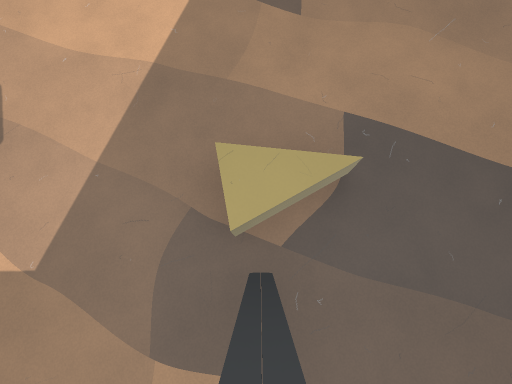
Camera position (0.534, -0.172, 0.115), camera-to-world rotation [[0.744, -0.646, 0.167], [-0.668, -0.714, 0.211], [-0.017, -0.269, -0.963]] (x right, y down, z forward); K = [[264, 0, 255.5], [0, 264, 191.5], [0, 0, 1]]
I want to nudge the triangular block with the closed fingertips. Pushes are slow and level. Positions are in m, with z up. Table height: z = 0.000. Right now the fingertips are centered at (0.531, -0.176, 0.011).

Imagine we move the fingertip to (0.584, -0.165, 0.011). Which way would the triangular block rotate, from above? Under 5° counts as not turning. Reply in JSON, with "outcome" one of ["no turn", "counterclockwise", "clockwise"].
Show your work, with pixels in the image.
The push goes from (260, 279) to (338, 167).
In the image, it goes mostly up.
The center of mass is at (269, 182).
The push's line passes right of the center of mass.
Pushing up, right of the center of mass, turns it counterclockwise.
Answer: {"outcome": "counterclockwise"}

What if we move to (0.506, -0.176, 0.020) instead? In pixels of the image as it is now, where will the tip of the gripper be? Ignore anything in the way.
(204, 334)

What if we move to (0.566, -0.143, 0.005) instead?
(270, 164)

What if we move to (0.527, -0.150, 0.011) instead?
(209, 233)

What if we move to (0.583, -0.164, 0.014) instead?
(336, 165)
